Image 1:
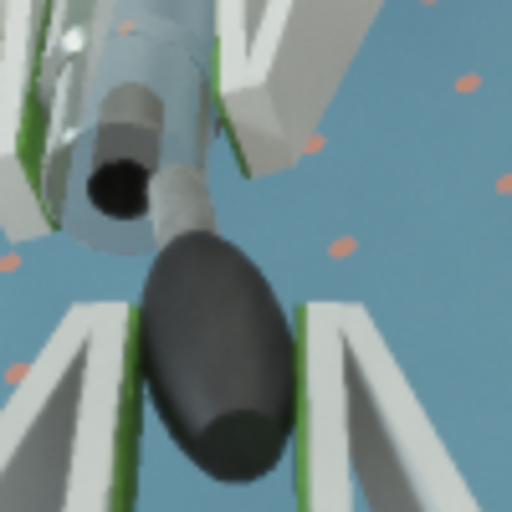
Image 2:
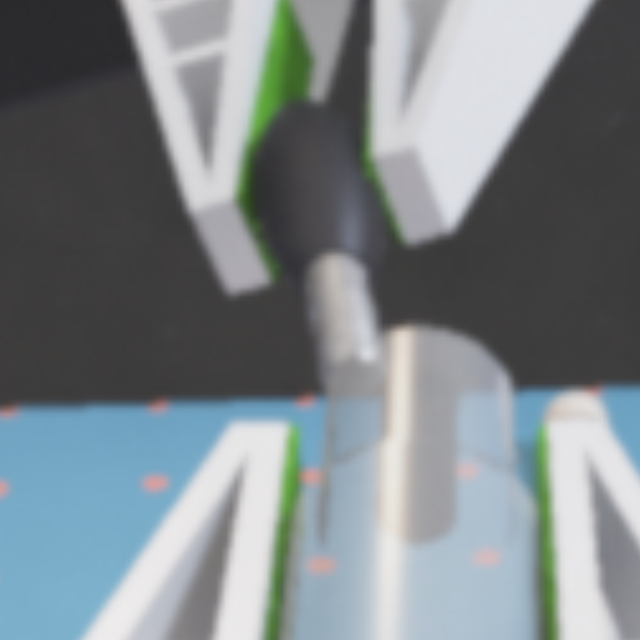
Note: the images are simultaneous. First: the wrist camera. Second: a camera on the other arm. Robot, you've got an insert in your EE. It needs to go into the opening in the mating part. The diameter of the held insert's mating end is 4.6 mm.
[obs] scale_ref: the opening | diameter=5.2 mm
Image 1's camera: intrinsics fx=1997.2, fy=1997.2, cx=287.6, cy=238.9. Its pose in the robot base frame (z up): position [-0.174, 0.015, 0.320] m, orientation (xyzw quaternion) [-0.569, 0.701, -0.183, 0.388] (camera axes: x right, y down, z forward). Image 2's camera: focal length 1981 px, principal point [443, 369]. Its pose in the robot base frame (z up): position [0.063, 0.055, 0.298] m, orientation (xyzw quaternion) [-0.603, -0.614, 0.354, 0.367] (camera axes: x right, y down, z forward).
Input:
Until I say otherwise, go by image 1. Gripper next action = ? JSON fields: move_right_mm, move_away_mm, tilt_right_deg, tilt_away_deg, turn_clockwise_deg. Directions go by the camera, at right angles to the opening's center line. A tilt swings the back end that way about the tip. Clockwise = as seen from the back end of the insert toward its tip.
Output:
{"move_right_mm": -4.0, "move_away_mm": 2.2, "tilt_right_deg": -8, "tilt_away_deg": 6, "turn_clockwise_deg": 0}

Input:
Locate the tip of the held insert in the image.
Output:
[176, 186]

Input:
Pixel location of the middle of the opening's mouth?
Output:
[123, 190]

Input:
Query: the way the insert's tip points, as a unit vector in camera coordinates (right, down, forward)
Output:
[-0.16, -0.48, 0.86]

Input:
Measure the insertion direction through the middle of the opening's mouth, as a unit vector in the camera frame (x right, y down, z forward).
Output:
[-0.01, -0.56, 0.83]

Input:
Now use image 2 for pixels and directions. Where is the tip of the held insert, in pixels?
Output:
[355, 378]

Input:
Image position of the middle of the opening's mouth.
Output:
[420, 400]

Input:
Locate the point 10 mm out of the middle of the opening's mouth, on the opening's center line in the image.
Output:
[422, 317]

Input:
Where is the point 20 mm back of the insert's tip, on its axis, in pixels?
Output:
[321, 220]

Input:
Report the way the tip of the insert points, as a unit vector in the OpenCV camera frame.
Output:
[0.16, 0.60, -0.78]

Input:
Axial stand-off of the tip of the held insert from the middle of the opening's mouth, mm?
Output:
2.1 mm

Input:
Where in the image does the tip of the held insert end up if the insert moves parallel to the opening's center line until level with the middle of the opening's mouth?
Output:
[354, 396]

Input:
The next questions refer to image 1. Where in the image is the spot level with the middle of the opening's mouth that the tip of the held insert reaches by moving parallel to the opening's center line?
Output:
[177, 170]

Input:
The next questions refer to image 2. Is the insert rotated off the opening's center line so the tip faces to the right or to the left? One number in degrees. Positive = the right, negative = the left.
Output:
+10

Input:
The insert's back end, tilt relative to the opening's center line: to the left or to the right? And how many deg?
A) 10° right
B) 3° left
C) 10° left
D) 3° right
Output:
C
